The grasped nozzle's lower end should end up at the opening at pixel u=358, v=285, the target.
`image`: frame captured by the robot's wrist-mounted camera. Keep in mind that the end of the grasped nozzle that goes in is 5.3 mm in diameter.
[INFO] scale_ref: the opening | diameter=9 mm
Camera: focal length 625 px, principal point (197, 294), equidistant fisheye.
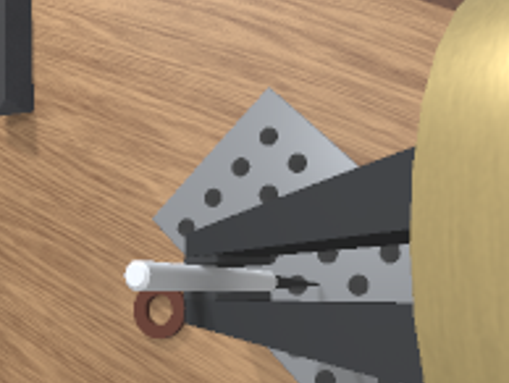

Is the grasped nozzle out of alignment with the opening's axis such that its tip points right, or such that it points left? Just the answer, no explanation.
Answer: Right
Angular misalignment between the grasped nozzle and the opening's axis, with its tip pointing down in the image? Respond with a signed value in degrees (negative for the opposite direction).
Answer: -2
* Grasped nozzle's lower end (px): (318, 284)
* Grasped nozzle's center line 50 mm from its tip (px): (273, 282)
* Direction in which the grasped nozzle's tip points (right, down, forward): [0.49, 0.00, 0.87]
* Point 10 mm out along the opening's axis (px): (353, 283)
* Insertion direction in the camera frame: [0.43, 0.04, 0.90]
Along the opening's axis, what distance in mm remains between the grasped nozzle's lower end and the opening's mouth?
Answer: Can't tell exactly when looking along the axis: roughly 0 to 11 mm. A side view would help.
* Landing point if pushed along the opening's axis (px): (319, 284)
